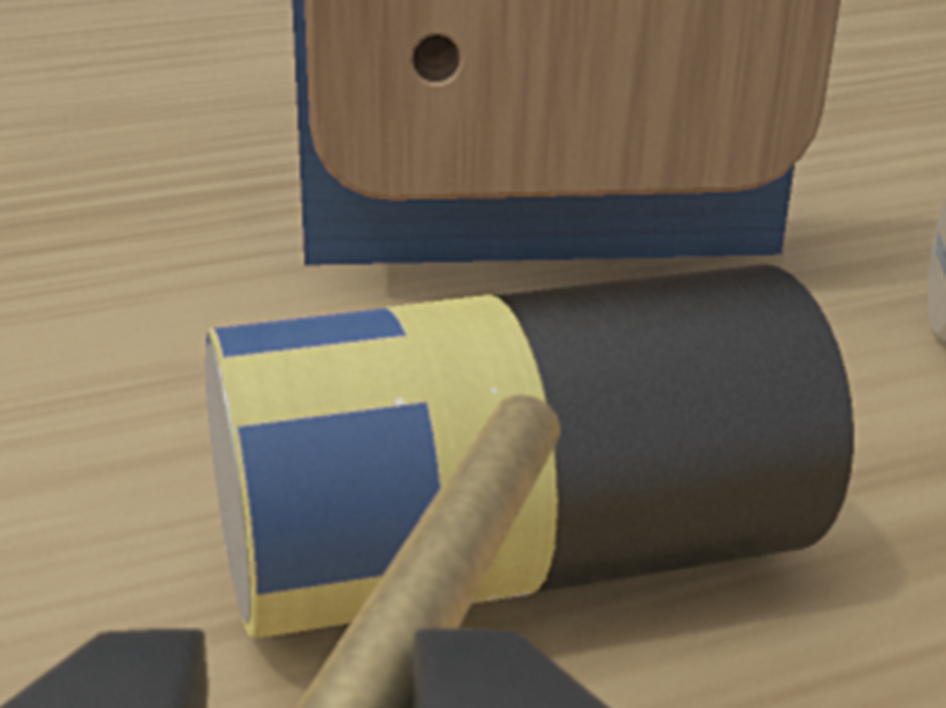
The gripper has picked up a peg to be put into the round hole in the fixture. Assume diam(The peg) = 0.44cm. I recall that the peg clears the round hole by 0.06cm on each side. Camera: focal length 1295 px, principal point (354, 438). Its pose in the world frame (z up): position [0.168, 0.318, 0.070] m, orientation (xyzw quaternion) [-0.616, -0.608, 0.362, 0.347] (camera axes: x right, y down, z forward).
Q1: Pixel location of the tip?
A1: (525, 426)
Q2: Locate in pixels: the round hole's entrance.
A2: (436, 59)
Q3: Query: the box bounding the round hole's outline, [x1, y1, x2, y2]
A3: [412, 35, 460, 83]
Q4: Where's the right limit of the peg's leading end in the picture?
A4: (559, 432)
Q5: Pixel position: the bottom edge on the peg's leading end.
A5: (522, 457)
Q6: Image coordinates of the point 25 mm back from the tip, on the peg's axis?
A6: (391, 650)
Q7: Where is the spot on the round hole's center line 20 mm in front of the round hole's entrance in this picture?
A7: (446, 106)
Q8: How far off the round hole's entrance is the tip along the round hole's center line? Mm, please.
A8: Hard to tell when looking along the axis: about 73 to 90 mm. A look from the side would help.
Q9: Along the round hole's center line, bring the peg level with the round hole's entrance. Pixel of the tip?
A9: (444, 77)
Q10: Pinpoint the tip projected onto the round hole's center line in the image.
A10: (511, 396)
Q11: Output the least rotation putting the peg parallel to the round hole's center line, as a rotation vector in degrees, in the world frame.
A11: [0, 3, 21]
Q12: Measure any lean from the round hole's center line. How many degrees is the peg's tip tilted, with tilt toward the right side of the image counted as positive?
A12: 21°
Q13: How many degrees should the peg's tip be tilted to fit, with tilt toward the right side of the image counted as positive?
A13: -21°
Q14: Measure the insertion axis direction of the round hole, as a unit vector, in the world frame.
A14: [-1.00, 0.00, 0.00]
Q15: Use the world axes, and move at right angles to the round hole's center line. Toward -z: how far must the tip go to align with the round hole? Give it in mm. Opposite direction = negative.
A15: -2
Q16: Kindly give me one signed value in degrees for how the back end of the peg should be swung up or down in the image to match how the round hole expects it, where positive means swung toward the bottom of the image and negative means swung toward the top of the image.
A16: +3°
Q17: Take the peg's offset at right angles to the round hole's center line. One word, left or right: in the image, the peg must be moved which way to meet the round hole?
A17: left
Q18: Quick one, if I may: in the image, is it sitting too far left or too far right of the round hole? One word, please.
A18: right
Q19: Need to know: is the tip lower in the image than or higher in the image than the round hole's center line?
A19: lower
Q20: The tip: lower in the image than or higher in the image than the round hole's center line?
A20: lower
